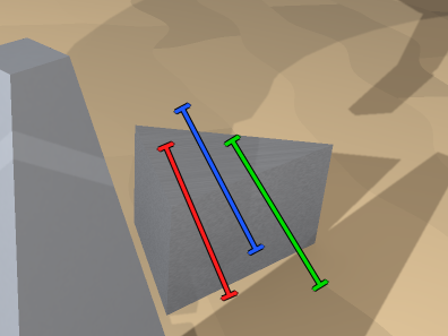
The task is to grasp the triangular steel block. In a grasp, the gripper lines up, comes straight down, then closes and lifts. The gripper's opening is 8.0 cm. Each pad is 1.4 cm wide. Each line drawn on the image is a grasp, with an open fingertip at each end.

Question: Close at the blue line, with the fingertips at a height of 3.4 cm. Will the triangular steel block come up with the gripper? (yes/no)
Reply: yes
